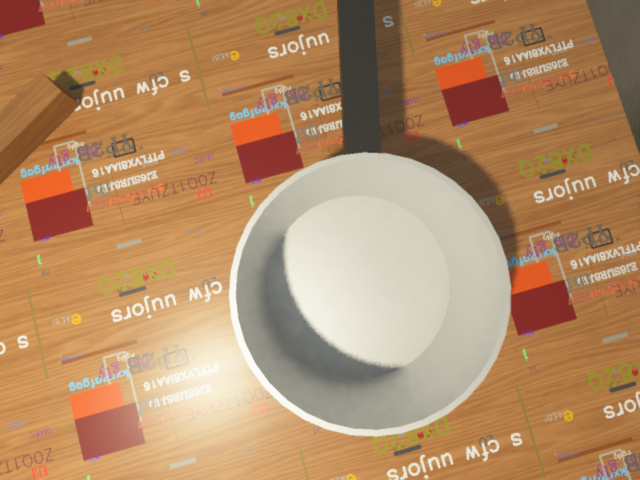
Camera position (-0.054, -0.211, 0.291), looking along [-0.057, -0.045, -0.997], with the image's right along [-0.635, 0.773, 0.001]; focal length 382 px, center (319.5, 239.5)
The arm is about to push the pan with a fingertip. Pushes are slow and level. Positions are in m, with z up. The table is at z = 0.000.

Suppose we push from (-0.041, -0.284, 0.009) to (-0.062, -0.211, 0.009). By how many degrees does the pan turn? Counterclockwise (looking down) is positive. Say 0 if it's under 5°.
0
